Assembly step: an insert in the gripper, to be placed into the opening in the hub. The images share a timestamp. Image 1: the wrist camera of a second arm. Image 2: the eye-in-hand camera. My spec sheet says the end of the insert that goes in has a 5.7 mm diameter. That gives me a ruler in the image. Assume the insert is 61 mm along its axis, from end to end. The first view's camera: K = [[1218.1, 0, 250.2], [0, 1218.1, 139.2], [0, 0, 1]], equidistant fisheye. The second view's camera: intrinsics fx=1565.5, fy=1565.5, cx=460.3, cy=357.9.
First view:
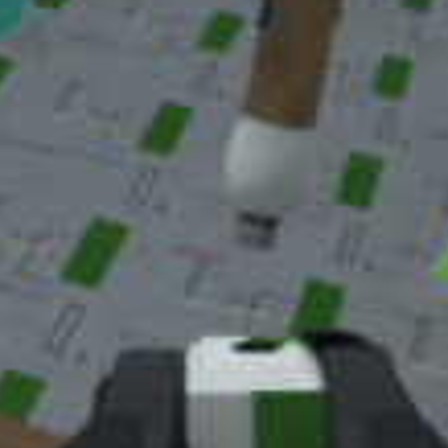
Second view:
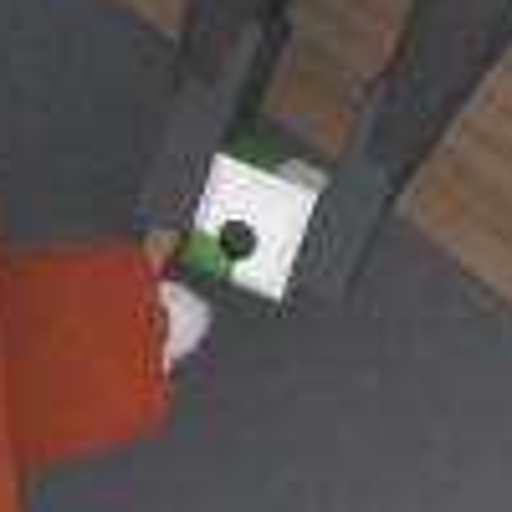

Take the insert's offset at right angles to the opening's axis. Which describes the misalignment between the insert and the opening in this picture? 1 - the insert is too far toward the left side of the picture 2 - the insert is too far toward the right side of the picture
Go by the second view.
1

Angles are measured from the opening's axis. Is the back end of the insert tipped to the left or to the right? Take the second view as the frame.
left

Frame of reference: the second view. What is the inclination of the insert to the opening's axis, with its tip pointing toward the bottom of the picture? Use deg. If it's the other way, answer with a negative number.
10

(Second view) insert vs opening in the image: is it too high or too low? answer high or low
low

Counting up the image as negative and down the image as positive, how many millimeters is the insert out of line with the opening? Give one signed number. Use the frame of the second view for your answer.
+8.6 mm
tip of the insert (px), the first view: [253, 242]
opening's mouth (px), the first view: [256, 346]
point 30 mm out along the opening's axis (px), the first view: [253, 105]
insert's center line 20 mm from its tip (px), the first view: [284, 93]
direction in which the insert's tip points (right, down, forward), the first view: [-0.19, 0.96, 0.22]
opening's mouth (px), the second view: [237, 240]
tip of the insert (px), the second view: [194, 315]
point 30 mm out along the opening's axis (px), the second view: [174, 291]
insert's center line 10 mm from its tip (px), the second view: [162, 320]
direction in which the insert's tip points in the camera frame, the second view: [0.28, -0.11, 0.95]
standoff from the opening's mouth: 11.4 mm
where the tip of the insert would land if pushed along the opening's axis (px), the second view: [217, 294]
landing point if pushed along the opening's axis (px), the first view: [254, 327]

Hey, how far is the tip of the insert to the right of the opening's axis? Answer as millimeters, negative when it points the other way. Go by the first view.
-0.2

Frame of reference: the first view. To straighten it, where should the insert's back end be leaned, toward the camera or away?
It should be leaned away from the camera.

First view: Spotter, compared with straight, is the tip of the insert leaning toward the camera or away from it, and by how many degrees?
Away from the camera, 6°
